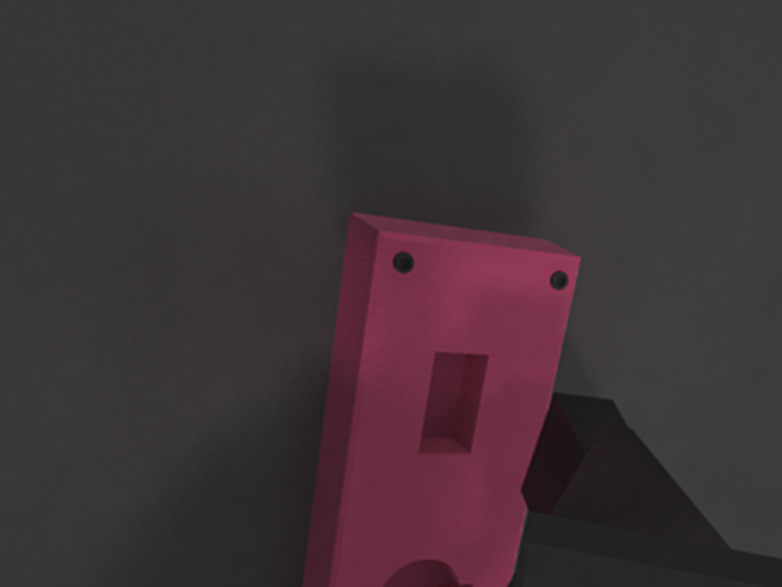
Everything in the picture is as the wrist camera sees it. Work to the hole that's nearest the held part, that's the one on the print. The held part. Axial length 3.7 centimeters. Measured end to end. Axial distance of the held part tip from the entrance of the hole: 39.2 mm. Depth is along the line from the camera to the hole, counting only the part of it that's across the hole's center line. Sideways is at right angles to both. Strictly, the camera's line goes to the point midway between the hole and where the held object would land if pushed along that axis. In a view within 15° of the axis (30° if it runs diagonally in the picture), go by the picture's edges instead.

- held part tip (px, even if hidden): (564, 444)
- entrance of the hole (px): (453, 404)
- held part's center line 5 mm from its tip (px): (571, 458)
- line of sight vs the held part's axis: 39.2 deg
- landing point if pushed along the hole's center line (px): (478, 377)
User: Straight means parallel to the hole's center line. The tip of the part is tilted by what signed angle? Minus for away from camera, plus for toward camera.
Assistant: -2.4°
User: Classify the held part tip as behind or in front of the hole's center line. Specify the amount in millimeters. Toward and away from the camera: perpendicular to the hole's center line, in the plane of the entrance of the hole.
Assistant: behind, 0.7 mm
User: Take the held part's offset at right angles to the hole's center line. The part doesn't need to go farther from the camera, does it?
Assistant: No, it doesn't.
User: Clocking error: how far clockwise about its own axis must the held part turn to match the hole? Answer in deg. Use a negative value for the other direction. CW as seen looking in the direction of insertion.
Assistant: 0.0
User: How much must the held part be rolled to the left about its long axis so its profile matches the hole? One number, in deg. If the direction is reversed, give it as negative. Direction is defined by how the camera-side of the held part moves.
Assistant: 0.0
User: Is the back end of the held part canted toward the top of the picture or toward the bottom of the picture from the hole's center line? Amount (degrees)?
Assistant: down, 16.5 deg
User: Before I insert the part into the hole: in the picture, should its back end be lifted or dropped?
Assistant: Lifted
